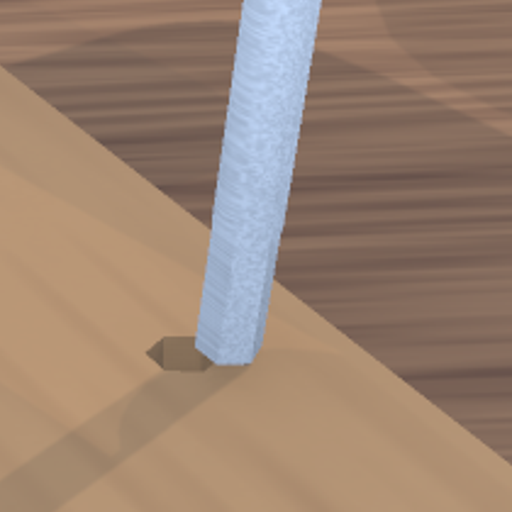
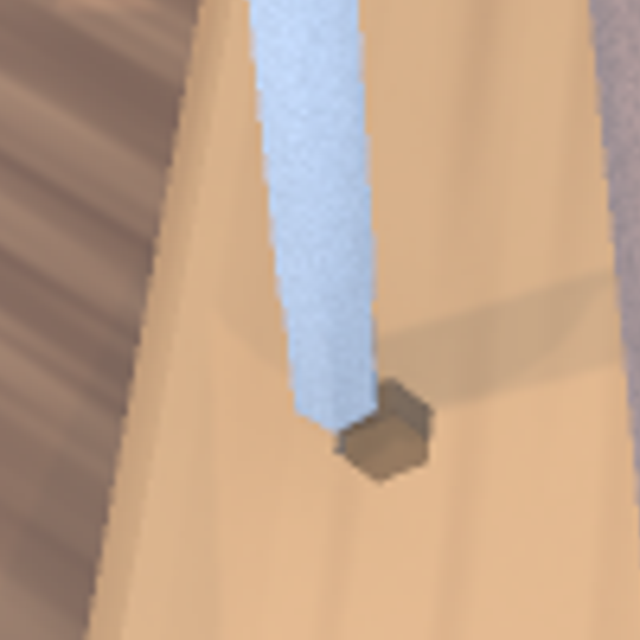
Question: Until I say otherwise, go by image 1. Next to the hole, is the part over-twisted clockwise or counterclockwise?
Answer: counterclockwise

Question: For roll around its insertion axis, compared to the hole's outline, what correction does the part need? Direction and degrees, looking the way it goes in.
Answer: Clockwise 9°

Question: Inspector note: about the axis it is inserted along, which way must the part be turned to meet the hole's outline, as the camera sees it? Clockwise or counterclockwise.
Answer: clockwise

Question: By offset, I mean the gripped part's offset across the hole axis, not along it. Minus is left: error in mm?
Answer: 3 mm

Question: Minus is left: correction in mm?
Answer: -3 mm

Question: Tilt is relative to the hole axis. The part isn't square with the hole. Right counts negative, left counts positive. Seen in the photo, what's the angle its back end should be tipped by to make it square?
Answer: 4°

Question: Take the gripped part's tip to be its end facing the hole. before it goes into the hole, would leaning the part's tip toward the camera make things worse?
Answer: no

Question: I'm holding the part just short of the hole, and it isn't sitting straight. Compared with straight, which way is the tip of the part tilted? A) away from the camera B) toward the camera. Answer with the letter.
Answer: A

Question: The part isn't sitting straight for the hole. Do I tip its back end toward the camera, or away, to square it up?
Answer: Away
